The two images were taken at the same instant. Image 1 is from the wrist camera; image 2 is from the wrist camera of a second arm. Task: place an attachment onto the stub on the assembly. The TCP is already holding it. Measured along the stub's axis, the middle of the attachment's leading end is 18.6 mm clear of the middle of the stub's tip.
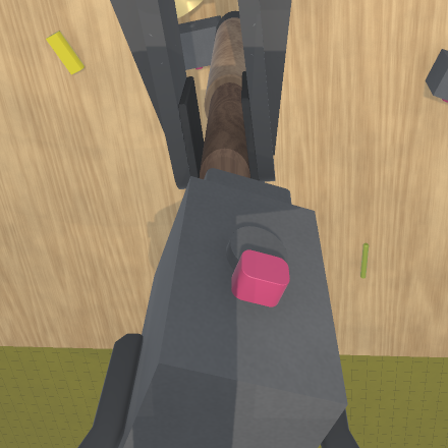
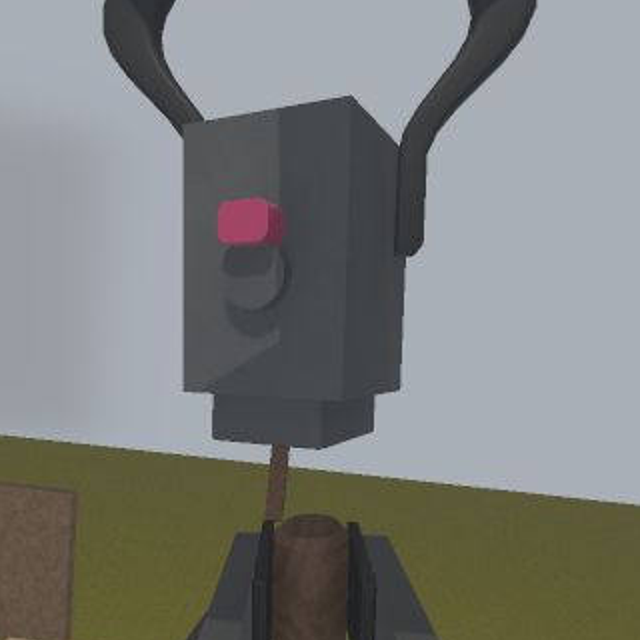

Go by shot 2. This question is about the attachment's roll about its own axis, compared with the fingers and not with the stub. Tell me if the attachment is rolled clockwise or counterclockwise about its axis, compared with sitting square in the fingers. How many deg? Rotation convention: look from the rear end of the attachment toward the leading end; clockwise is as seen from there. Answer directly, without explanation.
clockwise, 18°
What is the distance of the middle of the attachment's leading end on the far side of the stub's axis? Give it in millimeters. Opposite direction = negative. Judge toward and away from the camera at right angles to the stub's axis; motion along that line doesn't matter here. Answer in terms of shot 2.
-1.6
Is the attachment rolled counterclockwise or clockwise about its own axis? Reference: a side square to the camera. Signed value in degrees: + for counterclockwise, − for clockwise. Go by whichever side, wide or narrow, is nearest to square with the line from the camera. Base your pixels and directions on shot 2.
-25
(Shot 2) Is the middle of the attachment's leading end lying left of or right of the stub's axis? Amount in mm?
left, 3.2 mm
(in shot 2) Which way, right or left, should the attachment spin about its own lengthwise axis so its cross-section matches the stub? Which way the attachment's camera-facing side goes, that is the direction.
right
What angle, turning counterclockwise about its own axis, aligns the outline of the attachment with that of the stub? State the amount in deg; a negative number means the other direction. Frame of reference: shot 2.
18
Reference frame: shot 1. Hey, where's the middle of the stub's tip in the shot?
(224, 182)
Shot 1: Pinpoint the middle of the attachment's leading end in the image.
(232, 220)
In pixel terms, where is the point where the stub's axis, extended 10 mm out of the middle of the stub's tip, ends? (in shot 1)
(223, 204)
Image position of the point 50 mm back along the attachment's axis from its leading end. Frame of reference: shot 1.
(224, 413)
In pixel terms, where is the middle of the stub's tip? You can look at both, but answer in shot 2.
(311, 525)
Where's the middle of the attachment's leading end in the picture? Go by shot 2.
(297, 435)
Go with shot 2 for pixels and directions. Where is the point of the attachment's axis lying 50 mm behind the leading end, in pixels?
(303, 170)
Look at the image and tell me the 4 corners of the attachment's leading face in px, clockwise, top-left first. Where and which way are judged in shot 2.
(208, 439), (280, 424), (375, 431), (320, 450)
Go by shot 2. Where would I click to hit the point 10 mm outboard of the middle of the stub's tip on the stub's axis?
(312, 477)
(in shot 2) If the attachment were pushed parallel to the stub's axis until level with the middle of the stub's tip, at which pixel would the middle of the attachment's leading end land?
(295, 527)
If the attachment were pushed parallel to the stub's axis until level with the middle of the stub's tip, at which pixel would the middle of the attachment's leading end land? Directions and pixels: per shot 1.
(234, 177)
